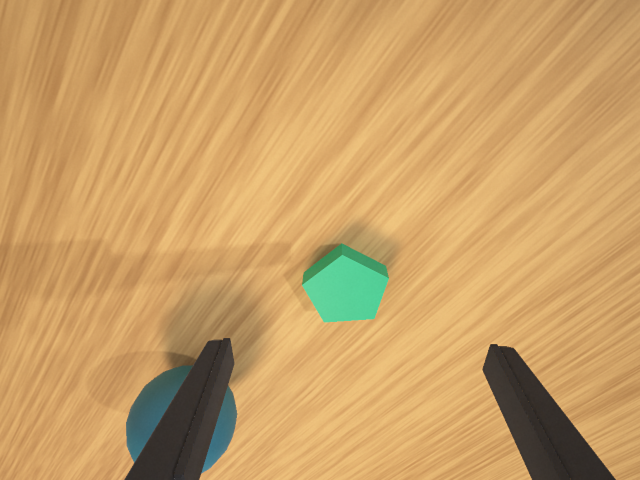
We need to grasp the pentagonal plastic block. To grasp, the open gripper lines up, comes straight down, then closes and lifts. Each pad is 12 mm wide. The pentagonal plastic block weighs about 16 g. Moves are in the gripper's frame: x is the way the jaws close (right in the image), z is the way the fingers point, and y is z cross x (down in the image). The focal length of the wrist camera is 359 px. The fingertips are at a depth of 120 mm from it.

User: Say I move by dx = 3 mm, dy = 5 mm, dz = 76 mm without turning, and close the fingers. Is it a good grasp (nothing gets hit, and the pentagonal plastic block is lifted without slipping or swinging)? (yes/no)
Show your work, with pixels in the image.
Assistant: Open fingertips: (274, 249) and (434, 252)
Their height above the table: 7 mm
Way in: clear.
The fingers overlap it by 5 mm from their tips.
They meet a corner or a slope.
That's too steep for friction to hold.
Answer: no

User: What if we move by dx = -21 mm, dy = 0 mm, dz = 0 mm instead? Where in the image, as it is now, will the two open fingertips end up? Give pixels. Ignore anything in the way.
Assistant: (171, 349) and (421, 355)

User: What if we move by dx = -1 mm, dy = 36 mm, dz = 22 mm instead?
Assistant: (252, 372) and (445, 377)
